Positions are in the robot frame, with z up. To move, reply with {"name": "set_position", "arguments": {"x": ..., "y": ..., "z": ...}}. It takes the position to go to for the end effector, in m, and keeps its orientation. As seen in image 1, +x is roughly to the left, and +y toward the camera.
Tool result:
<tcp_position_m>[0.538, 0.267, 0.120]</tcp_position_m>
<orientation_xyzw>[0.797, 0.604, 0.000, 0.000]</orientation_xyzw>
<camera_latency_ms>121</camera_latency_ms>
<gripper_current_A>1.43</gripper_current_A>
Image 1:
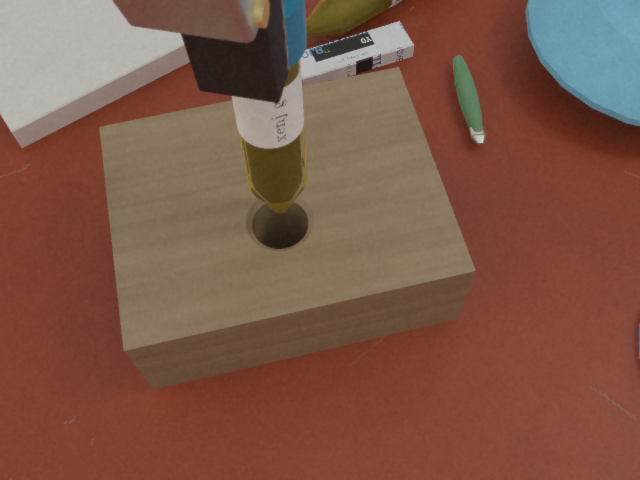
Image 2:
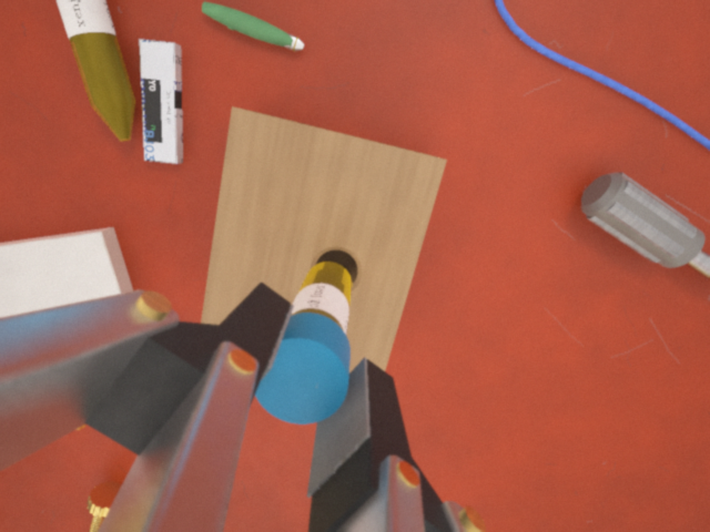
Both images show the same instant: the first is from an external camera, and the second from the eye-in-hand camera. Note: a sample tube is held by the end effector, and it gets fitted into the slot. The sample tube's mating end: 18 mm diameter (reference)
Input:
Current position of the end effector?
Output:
[0.538, 0.267, 0.120]
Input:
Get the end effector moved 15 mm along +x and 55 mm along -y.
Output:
{"name": "set_position", "arguments": {"x": 0.553, "y": 0.212, "z": 0.120}}
